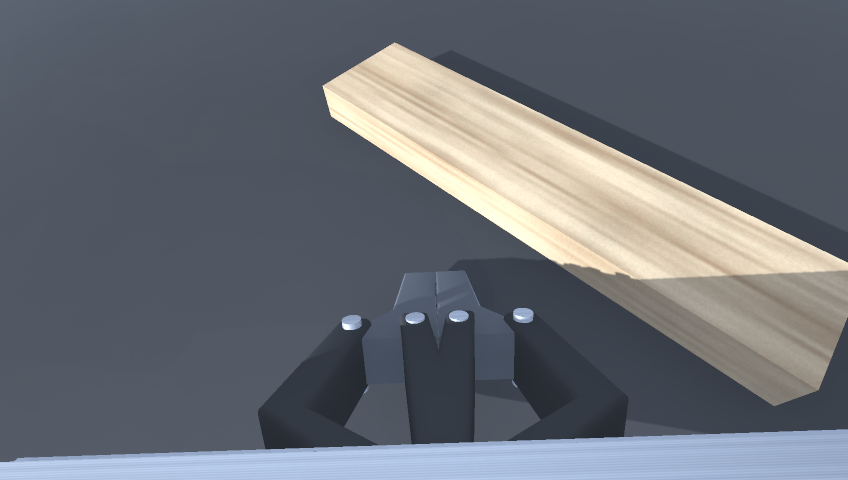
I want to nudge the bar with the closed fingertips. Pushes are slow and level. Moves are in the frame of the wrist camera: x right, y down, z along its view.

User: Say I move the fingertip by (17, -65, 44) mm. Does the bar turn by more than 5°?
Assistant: Yes

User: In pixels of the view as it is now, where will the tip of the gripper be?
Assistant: (471, 127)

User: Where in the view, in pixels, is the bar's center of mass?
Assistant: (532, 174)
